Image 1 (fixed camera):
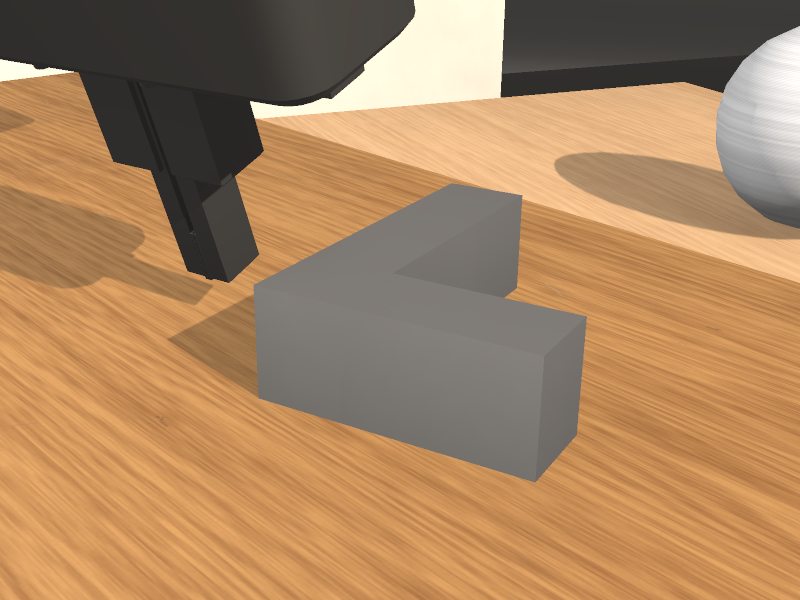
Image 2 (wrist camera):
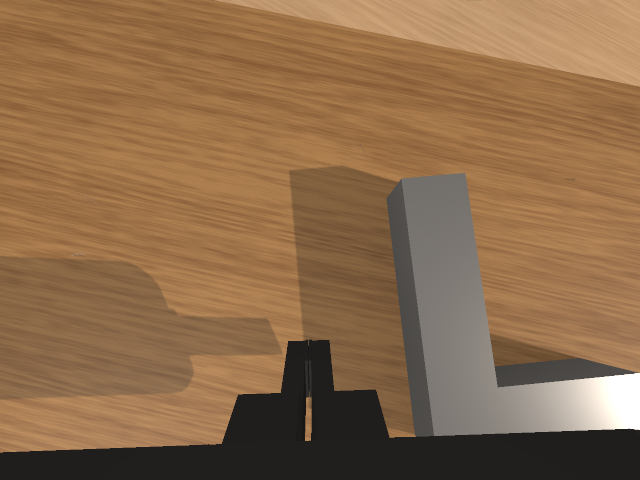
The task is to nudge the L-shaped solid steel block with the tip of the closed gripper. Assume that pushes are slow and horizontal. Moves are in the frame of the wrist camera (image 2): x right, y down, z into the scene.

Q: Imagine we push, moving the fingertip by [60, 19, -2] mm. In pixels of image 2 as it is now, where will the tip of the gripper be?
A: [479, 410]

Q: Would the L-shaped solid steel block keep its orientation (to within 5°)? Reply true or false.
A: false

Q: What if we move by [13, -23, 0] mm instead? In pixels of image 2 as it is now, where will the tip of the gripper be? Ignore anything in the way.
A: [346, 291]

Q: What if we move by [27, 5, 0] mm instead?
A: [385, 370]

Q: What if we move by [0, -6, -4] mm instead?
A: [309, 342]
